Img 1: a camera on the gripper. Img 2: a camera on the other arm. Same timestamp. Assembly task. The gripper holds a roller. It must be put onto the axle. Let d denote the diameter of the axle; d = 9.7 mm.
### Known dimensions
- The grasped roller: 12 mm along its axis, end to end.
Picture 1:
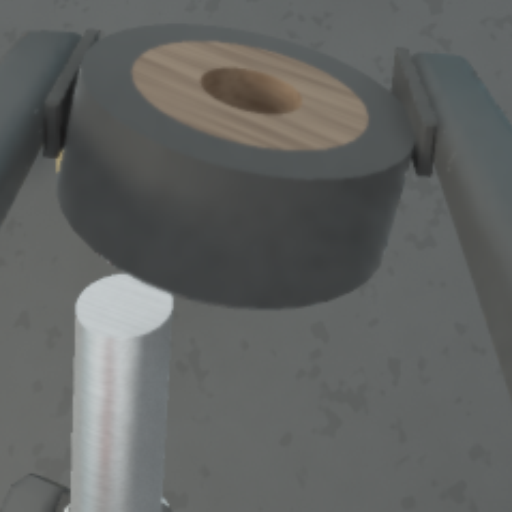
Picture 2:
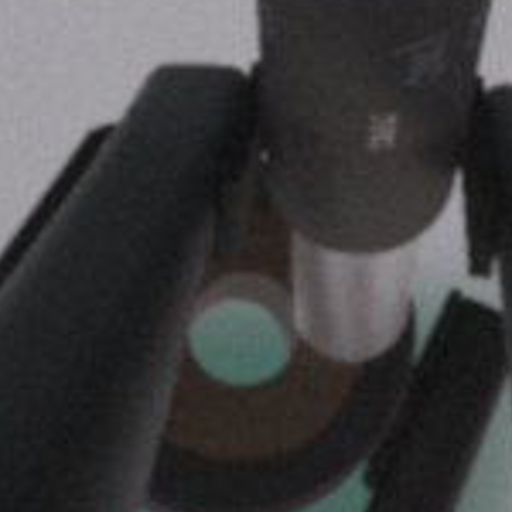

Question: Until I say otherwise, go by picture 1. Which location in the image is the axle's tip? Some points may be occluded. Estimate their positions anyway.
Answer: (124, 304)
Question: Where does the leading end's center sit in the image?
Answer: (223, 207)
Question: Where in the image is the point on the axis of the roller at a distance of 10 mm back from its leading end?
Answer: (246, 112)
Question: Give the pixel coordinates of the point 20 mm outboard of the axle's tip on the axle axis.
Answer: (132, 125)
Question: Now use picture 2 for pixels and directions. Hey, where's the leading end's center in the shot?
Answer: (244, 327)
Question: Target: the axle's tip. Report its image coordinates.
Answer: (351, 302)
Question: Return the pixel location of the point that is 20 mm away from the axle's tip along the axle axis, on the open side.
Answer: (345, 373)
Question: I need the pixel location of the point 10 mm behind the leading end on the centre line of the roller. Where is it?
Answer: (236, 347)
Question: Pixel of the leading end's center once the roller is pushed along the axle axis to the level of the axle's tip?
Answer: (239, 277)
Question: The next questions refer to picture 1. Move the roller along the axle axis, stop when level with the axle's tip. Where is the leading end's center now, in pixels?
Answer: (215, 323)
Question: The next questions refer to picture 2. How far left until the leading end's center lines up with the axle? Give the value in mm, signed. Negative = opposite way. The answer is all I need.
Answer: -9.3
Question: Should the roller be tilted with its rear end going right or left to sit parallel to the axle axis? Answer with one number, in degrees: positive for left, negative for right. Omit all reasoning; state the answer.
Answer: -6
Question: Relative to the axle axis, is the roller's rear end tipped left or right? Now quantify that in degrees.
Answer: left, 6 degrees
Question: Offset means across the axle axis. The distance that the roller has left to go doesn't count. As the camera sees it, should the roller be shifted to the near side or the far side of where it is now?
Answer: the near side
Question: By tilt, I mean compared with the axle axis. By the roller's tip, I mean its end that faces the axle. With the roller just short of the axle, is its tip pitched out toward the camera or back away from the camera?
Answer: Out toward the camera
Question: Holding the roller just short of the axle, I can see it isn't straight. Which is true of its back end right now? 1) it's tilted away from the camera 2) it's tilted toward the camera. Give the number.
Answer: 1
